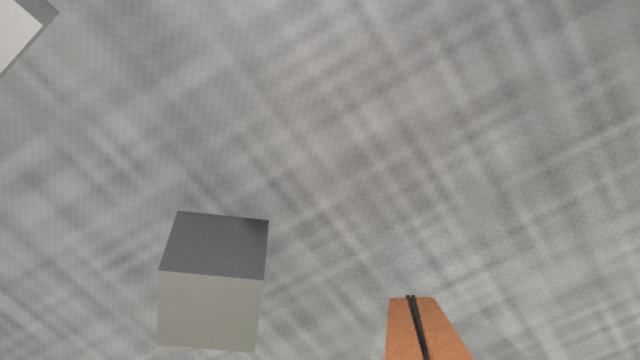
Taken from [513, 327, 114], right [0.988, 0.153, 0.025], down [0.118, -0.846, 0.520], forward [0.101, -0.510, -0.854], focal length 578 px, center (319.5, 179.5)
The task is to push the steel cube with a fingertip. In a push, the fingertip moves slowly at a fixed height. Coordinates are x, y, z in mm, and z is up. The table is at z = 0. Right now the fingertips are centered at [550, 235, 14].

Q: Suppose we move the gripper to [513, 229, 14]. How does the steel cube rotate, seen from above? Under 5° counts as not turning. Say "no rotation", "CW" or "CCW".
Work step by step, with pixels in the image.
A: The push goes from [409, 308] to [245, 313].
In the image, it goes mostly left.
The center of mass is at [215, 280]. Projected to the push's height, it's at [213, 290].
The push's line passes below the center of mass.
Pushing left, below the center of mass, turns it clockwise.
Answer: CW

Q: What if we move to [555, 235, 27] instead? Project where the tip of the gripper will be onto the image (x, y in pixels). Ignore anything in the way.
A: [438, 350]
